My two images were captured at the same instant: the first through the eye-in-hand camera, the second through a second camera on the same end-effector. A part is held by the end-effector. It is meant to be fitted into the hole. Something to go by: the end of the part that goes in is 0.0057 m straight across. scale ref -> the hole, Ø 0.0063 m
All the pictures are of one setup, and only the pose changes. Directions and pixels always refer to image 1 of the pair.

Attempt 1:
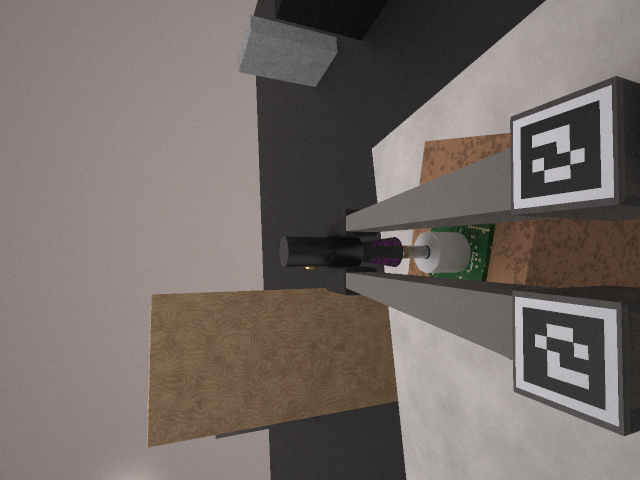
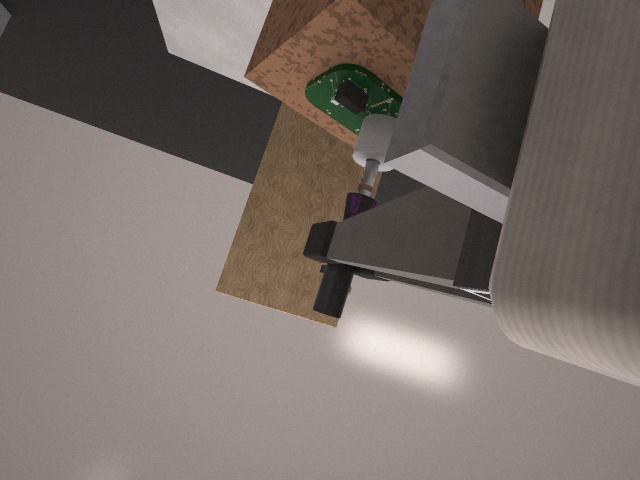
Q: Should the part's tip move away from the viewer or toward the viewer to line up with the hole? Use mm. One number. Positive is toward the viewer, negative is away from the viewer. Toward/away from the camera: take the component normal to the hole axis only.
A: -0.1
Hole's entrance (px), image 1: (425, 252)
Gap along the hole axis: 0.7 mm

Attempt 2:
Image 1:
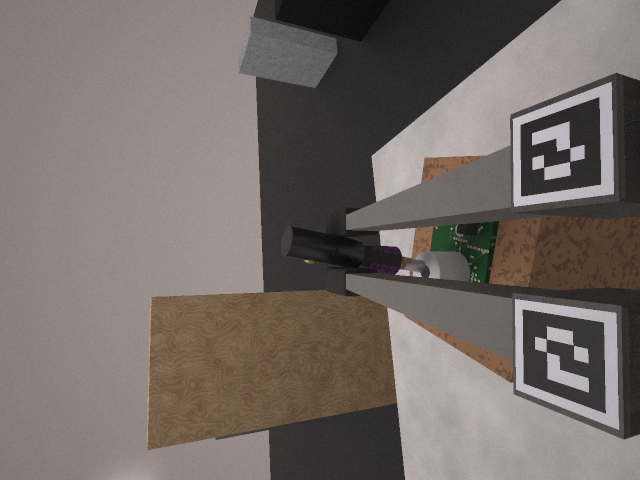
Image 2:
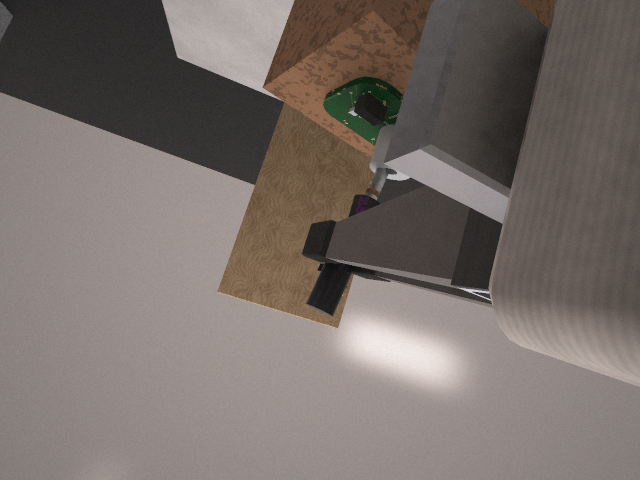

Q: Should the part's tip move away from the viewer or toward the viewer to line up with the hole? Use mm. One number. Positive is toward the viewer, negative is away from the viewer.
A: 1.9
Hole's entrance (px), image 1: (425, 272)
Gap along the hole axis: 0.6 mm
